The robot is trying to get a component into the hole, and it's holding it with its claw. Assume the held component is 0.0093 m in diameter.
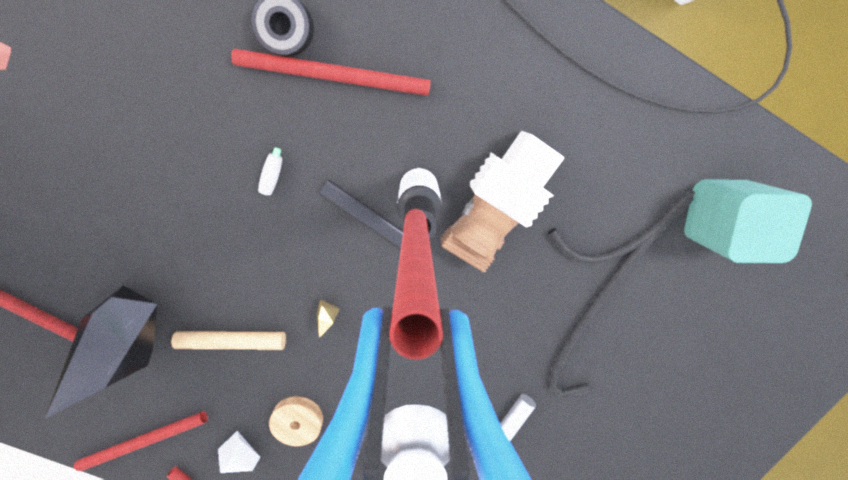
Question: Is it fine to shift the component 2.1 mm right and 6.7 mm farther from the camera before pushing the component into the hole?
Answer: Not yet. Tilt the component's rear end 6 degrees farther from the camera, pivoting on its leading end. Then make that move, and push it straight in.
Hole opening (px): (420, 226)
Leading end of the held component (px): (415, 219)
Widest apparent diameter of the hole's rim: 22 px
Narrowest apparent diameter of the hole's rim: 21 px
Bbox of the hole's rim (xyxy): [409, 216, 431, 237]
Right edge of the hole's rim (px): (431, 226)
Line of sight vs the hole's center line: 17 degrees
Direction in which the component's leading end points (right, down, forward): [-0.02, -0.21, 0.98]
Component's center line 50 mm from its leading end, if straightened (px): (415, 259)
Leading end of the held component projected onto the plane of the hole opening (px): (415, 213)
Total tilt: 6 degrees
